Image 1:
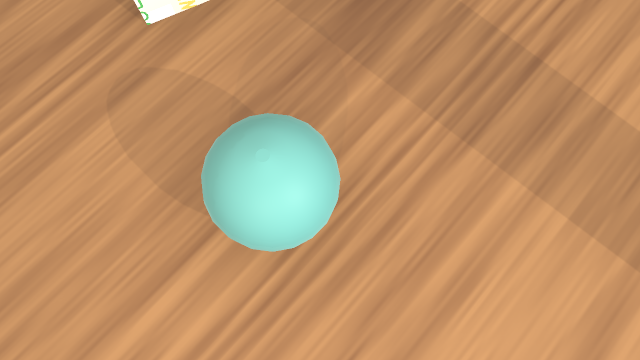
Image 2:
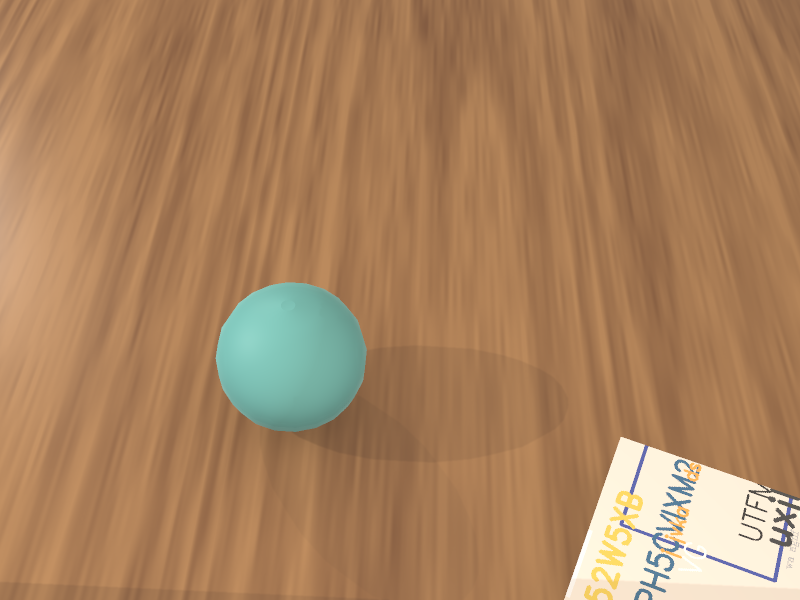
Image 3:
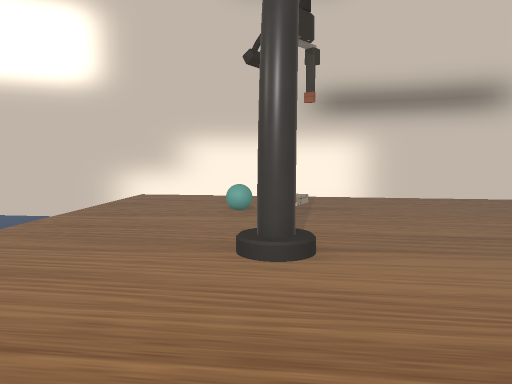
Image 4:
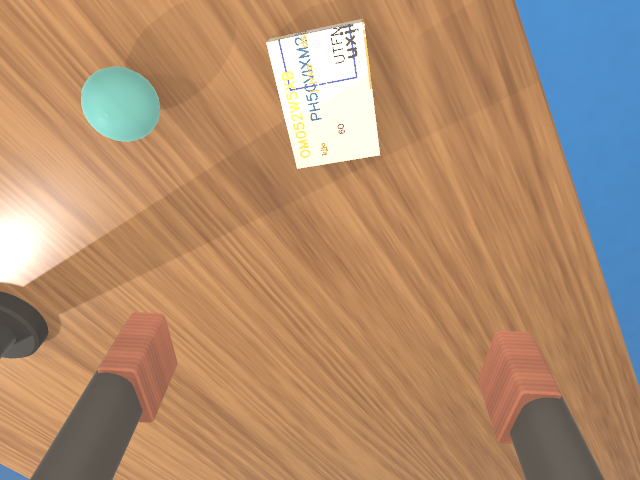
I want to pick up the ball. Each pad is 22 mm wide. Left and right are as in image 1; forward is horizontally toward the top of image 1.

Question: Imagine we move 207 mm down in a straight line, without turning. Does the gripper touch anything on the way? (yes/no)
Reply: no
